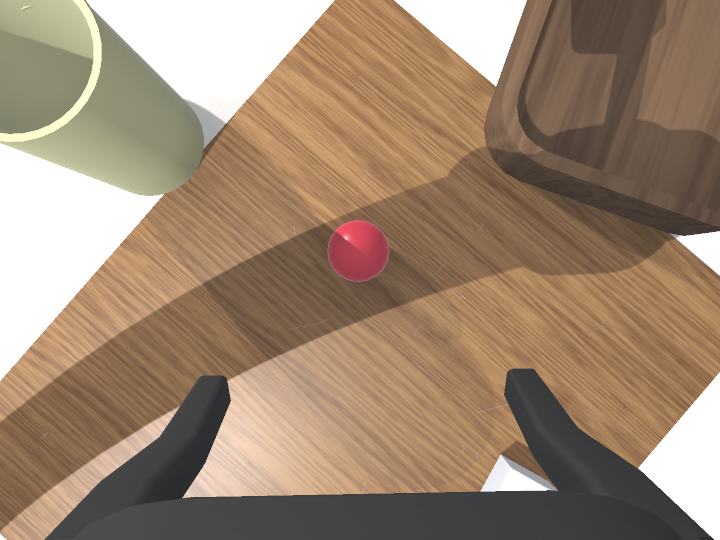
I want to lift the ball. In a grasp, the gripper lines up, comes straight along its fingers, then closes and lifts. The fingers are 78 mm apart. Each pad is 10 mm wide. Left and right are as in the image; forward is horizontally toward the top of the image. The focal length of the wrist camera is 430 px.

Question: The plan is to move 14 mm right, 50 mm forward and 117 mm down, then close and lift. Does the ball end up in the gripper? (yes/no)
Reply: yes

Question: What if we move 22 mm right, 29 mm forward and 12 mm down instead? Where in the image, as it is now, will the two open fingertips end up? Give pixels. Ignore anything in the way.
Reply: [310, 288] and [560, 282]

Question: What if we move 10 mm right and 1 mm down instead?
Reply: [265, 388] and [538, 382]

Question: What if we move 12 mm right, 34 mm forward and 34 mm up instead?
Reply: [234, 267] and [614, 258]

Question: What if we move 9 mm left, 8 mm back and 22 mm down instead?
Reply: [221, 398] and [455, 393]

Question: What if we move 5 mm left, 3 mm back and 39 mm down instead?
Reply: [249, 372] and [458, 367]

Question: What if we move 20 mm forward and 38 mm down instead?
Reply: [261, 310] and [471, 305]
